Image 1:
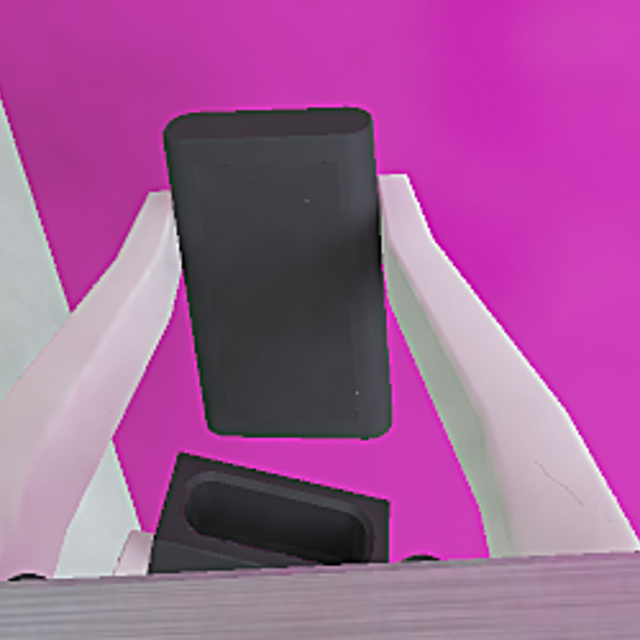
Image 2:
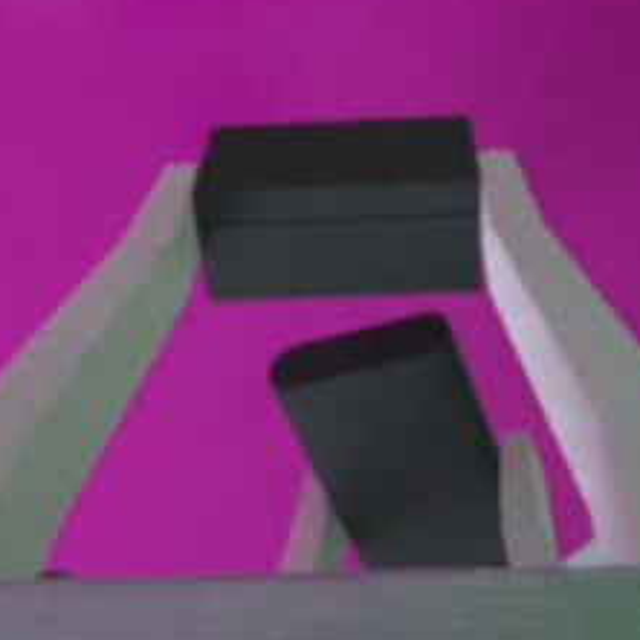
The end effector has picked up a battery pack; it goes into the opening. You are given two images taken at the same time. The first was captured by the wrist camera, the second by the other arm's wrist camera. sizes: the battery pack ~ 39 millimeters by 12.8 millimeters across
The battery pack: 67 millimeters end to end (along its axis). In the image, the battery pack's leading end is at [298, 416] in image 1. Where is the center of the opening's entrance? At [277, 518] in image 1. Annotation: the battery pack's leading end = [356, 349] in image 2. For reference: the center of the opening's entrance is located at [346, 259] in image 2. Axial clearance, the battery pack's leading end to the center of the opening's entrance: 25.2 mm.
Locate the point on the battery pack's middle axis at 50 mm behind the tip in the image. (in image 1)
[275, 205]
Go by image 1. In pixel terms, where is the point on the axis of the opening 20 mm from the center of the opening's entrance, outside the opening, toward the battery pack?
[293, 450]
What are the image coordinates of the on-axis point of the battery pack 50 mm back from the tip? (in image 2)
[429, 510]
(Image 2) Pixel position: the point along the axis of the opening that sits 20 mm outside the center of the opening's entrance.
[353, 342]
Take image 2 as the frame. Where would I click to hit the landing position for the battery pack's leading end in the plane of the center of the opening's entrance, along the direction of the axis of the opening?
[348, 246]
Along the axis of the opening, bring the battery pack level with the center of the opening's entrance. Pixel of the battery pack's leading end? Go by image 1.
[278, 502]
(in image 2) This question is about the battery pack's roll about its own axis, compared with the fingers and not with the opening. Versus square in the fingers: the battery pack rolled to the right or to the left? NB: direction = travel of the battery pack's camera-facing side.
right
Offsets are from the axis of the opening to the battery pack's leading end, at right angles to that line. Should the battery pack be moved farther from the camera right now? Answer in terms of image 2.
No
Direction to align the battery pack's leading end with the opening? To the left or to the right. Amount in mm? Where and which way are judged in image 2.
left, 0.5 mm
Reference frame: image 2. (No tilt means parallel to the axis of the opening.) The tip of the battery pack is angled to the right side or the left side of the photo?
It is angled to the left side.
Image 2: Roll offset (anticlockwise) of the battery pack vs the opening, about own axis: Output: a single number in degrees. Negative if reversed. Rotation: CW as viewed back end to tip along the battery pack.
-0.1
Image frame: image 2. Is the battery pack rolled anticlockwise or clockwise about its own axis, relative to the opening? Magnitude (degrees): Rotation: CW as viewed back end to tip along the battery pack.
clockwise, 0.1°
